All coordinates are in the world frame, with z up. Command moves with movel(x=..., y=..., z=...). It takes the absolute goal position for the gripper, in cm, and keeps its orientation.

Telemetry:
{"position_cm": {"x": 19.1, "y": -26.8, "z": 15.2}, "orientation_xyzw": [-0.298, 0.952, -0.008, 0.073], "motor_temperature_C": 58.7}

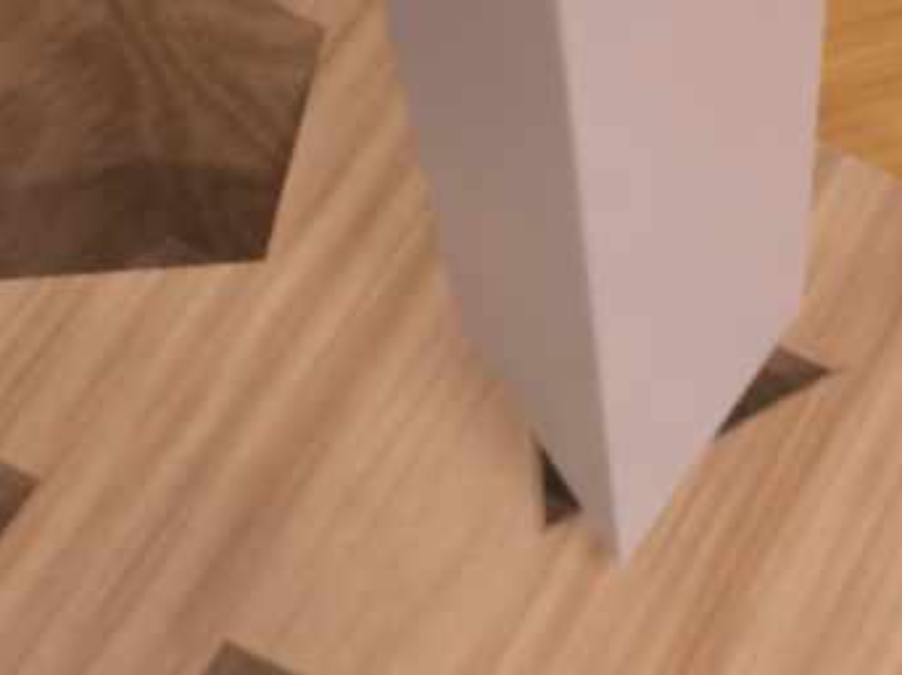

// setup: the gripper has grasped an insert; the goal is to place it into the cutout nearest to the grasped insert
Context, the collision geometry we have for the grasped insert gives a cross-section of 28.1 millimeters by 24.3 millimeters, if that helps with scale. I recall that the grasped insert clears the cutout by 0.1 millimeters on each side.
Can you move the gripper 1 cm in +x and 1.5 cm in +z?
movel(x=20.1, y=-26.8, z=16.7)
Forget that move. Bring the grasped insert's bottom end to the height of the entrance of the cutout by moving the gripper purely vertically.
movel(x=19.1, y=-26.8, z=15.0)
